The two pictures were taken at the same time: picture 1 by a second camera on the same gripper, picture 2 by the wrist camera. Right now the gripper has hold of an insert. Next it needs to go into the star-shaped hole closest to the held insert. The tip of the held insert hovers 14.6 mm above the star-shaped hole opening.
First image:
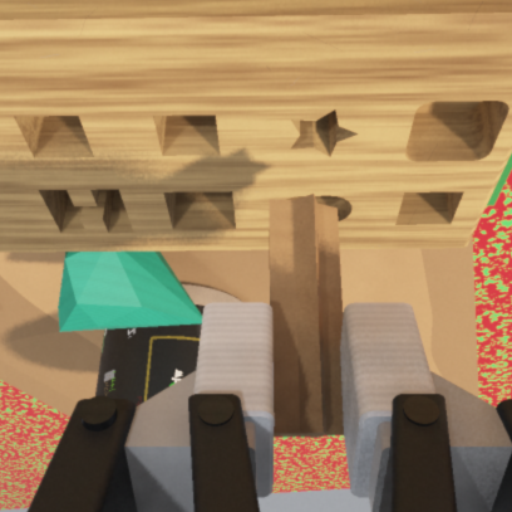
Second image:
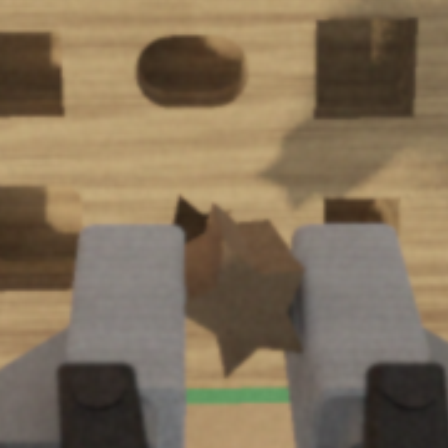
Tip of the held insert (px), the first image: (299, 208)
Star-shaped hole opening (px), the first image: (321, 134)
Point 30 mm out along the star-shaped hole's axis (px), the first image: (329, 274)
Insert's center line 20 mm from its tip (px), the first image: (302, 316)
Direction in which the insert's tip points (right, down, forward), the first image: [-0.01, -0.93, 0.36]
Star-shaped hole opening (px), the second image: (194, 236)
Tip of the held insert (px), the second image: (228, 248)
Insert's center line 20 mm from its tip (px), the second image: (236, 275)
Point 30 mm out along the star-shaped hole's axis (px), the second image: (198, 318)
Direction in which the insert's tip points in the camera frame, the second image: [0.01, -0.03, 1.00]
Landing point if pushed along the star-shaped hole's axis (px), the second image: (222, 215)
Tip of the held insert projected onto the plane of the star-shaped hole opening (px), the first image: (297, 146)

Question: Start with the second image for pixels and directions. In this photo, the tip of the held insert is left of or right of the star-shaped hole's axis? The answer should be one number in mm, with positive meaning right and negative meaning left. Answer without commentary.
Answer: 5

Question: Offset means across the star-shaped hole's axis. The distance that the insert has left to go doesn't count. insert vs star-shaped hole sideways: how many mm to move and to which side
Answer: 5 mm, left

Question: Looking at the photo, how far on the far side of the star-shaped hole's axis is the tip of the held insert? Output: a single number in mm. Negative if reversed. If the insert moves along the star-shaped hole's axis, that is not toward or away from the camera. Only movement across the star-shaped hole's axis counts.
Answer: -3

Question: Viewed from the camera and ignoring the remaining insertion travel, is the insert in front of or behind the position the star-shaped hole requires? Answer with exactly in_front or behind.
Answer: in_front

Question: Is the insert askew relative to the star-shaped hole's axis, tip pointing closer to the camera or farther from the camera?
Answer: Farther

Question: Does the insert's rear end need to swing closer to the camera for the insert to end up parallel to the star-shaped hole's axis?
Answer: No
